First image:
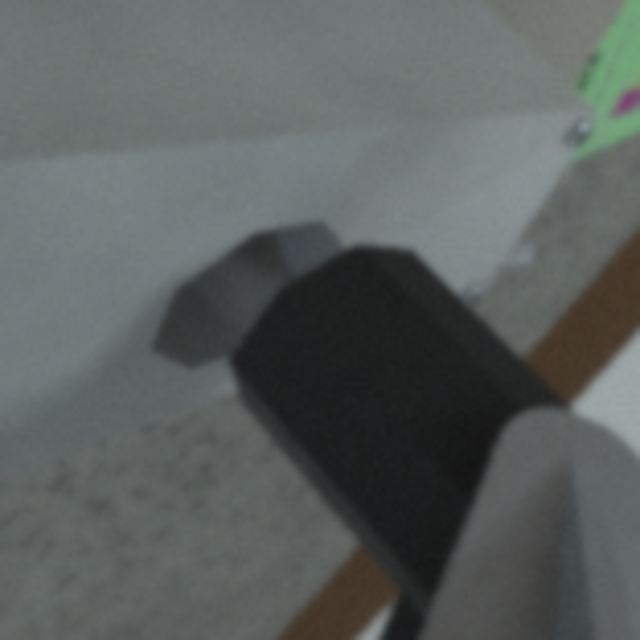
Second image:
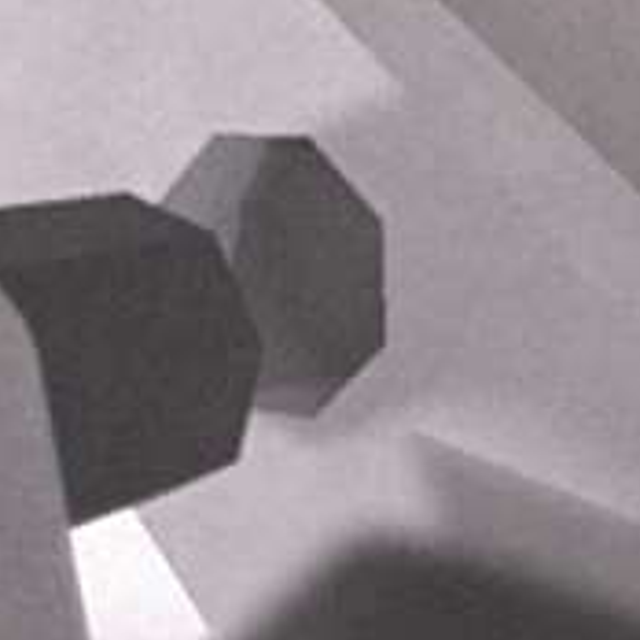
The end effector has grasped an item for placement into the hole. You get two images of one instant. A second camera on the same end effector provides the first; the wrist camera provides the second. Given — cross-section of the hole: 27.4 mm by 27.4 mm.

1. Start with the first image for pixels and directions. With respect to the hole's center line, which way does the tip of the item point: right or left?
Left
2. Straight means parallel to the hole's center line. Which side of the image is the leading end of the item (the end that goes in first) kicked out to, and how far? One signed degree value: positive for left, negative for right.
2.4°
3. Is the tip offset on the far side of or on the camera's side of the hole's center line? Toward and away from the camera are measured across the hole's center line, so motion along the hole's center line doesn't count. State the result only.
Camera's side
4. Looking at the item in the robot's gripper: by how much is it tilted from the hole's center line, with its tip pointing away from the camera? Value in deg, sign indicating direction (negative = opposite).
+3.2
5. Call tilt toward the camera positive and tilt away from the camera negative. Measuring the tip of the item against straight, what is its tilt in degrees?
-3.2°
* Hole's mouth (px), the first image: [255, 295]
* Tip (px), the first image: [324, 319]
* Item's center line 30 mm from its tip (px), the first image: [473, 481]
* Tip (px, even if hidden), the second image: [147, 341]
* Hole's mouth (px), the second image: [261, 271]
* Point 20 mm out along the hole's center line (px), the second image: [140, 286]
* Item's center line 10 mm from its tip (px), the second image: [77, 358]
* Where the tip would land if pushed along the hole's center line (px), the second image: [218, 328]
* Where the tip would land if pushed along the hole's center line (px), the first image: [271, 256]
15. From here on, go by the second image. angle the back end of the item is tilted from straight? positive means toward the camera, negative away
-3.1°
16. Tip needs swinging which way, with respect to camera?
Away from the camera.
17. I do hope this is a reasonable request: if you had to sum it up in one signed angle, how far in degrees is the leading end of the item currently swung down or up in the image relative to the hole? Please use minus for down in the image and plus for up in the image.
+2.4°
